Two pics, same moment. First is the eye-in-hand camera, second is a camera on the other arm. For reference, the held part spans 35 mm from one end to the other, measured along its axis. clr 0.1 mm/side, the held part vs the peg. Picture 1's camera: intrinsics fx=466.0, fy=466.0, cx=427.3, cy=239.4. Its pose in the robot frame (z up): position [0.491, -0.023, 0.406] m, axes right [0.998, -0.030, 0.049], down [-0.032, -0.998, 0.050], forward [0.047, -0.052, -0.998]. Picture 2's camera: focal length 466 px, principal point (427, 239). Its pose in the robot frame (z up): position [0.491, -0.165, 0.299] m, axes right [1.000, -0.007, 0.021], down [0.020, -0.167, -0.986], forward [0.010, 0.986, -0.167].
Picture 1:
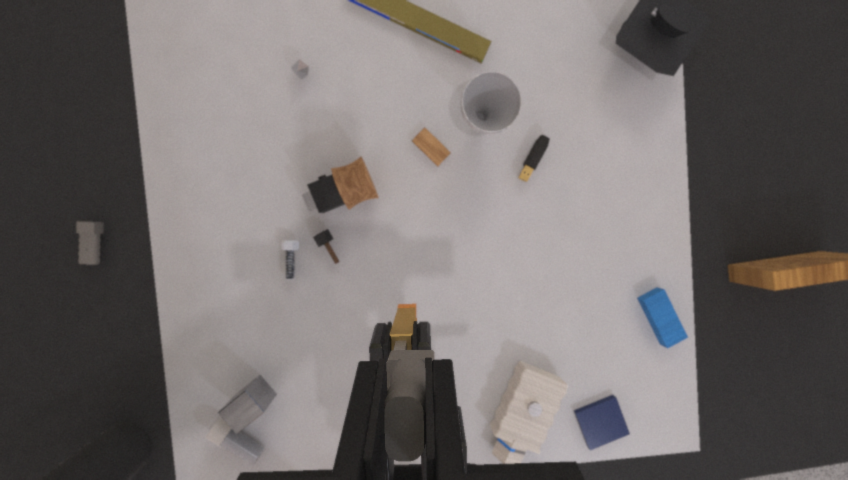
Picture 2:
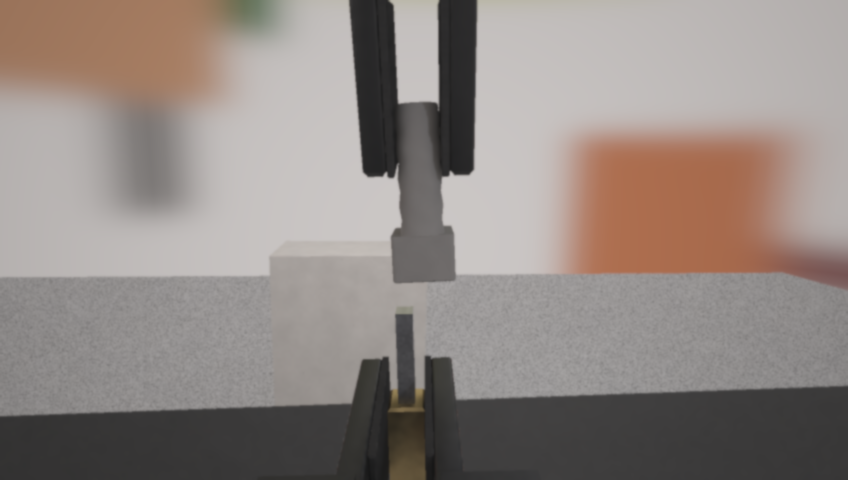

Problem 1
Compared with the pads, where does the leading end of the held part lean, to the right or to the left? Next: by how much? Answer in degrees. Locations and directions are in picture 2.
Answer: right, 1°

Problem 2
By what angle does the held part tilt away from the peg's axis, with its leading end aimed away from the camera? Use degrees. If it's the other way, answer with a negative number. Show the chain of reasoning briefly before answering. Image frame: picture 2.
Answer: If it were straight, the held part would be seen about 77° from end-on
It's seen about 77° from end-on
Its rear end leans 77 - 77 = 0°
Answer: 0
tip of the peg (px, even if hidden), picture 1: (398, 366)
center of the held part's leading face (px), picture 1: (412, 374)
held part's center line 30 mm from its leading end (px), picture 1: (405, 419)
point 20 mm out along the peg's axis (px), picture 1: (393, 390)
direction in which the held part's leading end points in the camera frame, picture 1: [0.02, -0.04, 1.00]
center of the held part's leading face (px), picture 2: (424, 274)
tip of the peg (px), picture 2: (404, 310)
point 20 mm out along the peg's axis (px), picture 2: (401, 218)
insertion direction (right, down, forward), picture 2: [0.02, 0.99, 0.15]
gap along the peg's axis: 7.8 mm
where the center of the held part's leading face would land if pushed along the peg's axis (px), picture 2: (425, 309)
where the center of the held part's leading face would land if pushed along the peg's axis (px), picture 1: (413, 366)
